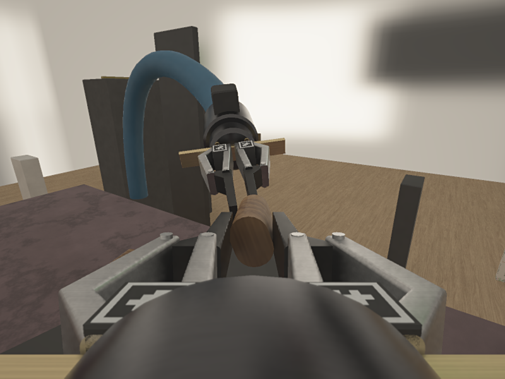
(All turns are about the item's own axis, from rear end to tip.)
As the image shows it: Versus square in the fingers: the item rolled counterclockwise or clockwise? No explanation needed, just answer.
Counterclockwise

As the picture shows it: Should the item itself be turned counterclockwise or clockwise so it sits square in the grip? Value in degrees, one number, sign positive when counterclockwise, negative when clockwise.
-20

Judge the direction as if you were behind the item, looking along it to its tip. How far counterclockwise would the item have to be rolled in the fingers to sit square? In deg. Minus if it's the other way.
-20

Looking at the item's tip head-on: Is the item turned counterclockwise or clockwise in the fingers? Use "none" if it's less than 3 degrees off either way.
Clockwise
